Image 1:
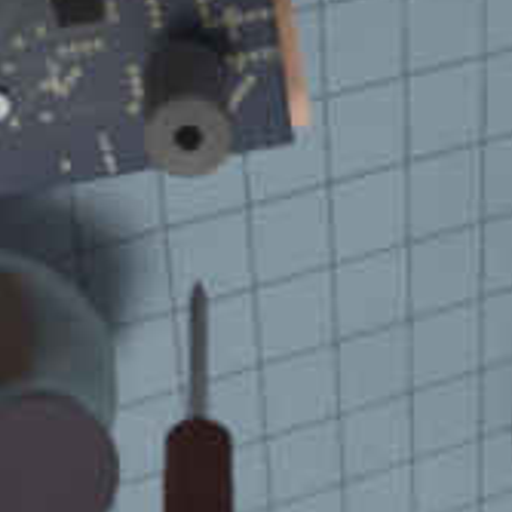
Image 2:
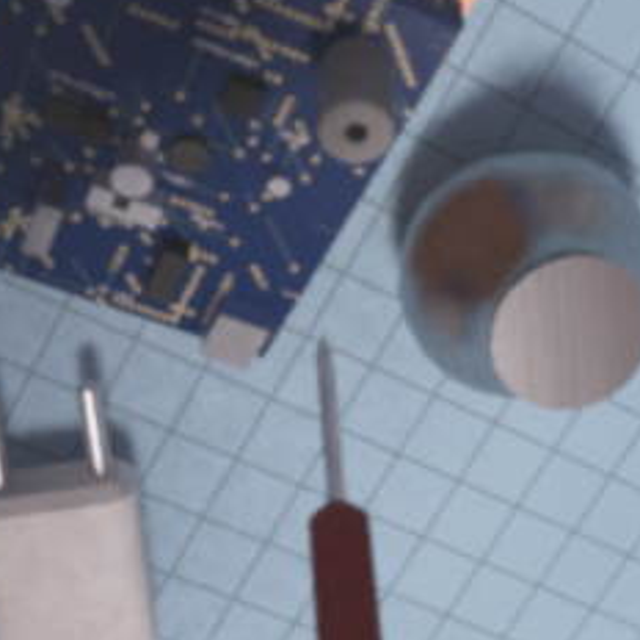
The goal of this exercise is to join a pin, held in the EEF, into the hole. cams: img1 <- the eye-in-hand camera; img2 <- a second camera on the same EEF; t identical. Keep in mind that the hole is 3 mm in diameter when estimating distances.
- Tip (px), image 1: (198, 280)
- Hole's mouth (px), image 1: (188, 138)
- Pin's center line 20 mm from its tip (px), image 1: (198, 423)
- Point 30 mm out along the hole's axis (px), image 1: (197, 269)
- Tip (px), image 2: (322, 334)
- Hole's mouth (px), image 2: (356, 134)
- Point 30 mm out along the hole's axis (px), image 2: (352, 292)
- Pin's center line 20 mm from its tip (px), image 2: (336, 497)
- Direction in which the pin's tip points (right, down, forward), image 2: [-0.08, -0.73, 0.68]
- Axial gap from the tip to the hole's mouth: 38.6 mm
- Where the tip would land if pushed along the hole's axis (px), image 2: (332, 121)
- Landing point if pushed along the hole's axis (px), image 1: (186, 108)
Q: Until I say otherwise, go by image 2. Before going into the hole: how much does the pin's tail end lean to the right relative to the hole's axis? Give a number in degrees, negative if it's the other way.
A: 6
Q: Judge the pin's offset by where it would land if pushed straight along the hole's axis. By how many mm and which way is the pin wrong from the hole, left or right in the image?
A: 3.1 mm left
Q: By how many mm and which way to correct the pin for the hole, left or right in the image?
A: 3.1 mm right
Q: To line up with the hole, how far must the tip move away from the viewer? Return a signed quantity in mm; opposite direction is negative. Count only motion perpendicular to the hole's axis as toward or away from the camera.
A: 1.8
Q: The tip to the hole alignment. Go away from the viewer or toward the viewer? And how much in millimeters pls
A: Away, 1.8 mm
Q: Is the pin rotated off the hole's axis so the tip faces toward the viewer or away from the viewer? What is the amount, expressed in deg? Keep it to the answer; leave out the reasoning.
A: Toward, 6°
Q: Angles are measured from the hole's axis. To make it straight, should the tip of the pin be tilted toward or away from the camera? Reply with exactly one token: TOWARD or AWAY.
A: AWAY
